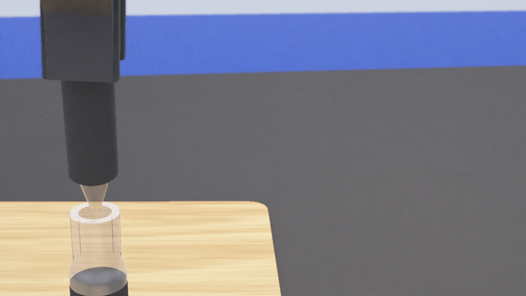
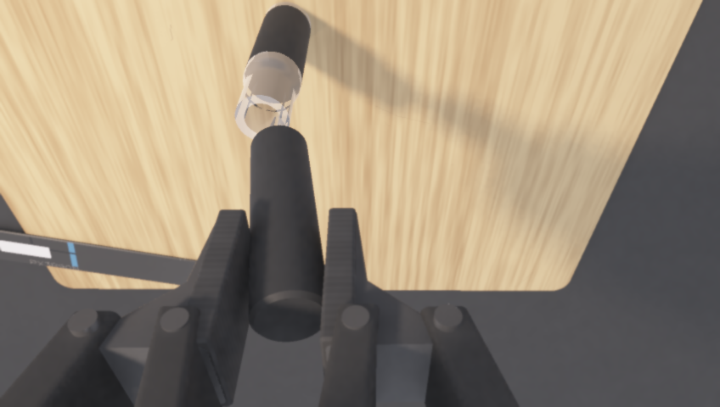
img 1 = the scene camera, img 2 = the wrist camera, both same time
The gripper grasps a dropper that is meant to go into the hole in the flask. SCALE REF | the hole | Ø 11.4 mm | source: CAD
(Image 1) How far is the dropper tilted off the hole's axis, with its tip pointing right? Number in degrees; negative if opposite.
+1

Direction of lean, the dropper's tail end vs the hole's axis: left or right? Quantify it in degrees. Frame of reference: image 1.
Left, 1°

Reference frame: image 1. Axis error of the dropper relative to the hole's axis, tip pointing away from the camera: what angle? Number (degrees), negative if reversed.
+9

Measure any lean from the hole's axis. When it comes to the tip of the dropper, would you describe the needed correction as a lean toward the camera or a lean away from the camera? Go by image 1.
Toward

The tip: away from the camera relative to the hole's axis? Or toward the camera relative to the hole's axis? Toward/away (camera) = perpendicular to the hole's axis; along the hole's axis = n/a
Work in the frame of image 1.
Toward

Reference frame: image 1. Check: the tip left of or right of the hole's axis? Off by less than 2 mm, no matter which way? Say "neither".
neither
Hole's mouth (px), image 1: [95, 212]
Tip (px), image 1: [96, 214]
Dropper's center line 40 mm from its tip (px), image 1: [89, 107]
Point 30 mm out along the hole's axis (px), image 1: [90, 129]
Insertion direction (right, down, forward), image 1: [-0.03, 0.93, 0.36]
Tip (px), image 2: [277, 119]
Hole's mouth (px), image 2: [262, 119]
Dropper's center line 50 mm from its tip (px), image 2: [284, 230]
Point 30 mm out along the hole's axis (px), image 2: [246, 179]
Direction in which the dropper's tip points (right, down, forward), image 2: [-0.16, -0.65, 0.74]
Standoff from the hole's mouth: 2 mm
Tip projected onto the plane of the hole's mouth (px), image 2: [277, 116]
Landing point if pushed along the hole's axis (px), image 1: [96, 218]

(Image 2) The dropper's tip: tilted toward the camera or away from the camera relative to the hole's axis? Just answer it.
Away

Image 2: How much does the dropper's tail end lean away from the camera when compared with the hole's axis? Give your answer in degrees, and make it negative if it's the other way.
-4
